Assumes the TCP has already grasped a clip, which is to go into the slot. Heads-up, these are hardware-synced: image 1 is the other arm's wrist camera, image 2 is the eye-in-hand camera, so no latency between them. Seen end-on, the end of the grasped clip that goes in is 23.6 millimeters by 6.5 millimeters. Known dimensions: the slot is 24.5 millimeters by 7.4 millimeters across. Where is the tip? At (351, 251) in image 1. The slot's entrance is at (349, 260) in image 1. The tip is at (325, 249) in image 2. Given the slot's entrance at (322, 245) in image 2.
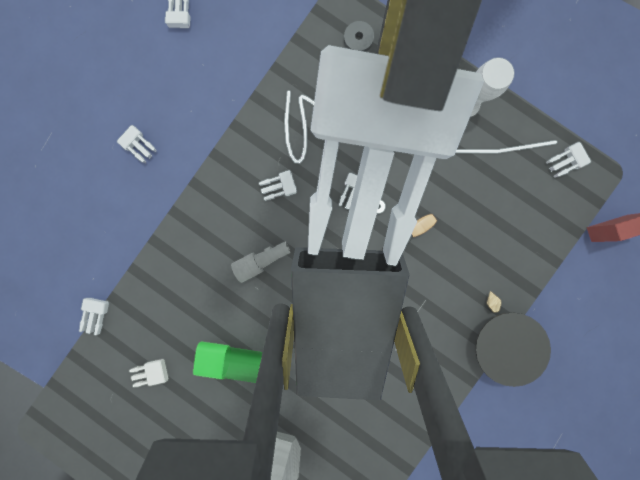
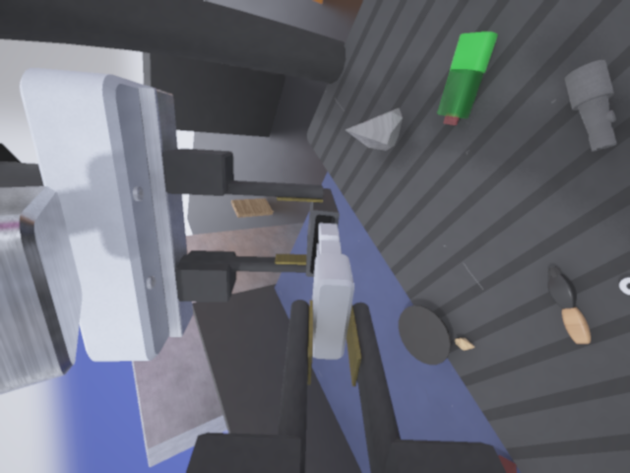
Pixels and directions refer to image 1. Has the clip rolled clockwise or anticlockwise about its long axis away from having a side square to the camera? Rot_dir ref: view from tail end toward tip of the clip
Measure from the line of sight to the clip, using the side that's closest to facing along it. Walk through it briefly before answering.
Across its tip, its midline runs from (308, 245) to (394, 257)
Square to the camera, that would run from (309, 241) to (395, 263)
So it's rolled about 13° anticlockwise
Answer: Anticlockwise
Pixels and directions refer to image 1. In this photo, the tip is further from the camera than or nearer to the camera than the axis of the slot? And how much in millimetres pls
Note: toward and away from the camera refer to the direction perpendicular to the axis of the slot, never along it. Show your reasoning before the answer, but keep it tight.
Image 1: tip at (351, 251), slot at (349, 260)
Image 2: tip at (325, 249), slot at (322, 245)
Let g be the gap along the axis, d the offset away from image 1's camera, and s the offset to the right in image 1
s ≈ 0.4 mm
In image 1 it looks 2.2 mm out along the axis: 0.82 g + 0.58 d = 2.2
In image 2 it looks 1.3 mm across the axis (right is positive): 0.96 d - 0.29 s = 1.3
Solving: g = 1.6 mm, d = 1.5 mm
Answer: Further, 1.5 mm
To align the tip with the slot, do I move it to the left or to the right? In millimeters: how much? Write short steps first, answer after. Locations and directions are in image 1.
Tip at (351, 251), slot at (349, 260)
Gap along the axis ≈ 1.6 mm
Pushed straight in, it lands at (351, 257)
Its miss has a component of 1.8 px to the right
Scale that way ≈ 4.12 px/mm
Offset = 1.8 / 4.12 = 0.4 mm
Answer: Left, 0.4 mm
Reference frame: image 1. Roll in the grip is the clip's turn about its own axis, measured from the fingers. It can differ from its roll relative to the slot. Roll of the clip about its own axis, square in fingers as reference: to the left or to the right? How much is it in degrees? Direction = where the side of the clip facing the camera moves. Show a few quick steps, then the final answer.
Across its tip, its midline runs from (308, 245) to (394, 257)
Square in the fingers, that would run from (308, 246) to (394, 257)
So it's rolled about 1° to the left
Answer: Left, 1°
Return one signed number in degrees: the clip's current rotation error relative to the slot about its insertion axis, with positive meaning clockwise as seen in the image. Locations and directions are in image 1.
-2
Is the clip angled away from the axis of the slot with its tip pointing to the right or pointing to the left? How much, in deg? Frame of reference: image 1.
Left, 8°
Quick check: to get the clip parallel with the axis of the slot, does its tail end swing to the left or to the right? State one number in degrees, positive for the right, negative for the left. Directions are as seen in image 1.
-8
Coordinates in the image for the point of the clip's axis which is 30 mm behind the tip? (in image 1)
(385, 121)
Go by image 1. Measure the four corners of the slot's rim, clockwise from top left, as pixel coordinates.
(300, 250), (397, 254), (403, 272), (297, 267)
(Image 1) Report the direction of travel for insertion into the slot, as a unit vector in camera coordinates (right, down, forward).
[-0.01, 0.84, 0.55]
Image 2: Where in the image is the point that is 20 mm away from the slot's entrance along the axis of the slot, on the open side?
(324, 268)
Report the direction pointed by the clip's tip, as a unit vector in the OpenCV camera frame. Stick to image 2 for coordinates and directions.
[0.01, -0.48, 0.88]
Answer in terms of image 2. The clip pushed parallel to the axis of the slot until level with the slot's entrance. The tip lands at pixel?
(325, 247)
